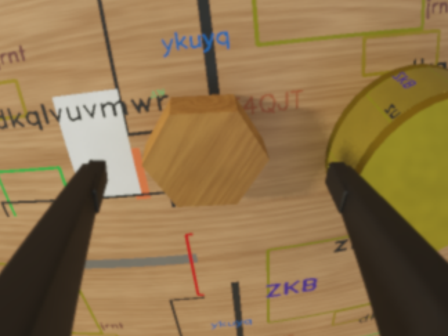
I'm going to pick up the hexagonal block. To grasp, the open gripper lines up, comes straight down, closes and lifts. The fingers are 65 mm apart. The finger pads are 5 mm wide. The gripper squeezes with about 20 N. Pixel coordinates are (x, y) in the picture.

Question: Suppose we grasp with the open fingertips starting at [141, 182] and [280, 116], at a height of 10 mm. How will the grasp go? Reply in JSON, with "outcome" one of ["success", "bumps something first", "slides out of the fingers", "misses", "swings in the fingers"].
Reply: {"outcome": "success"}
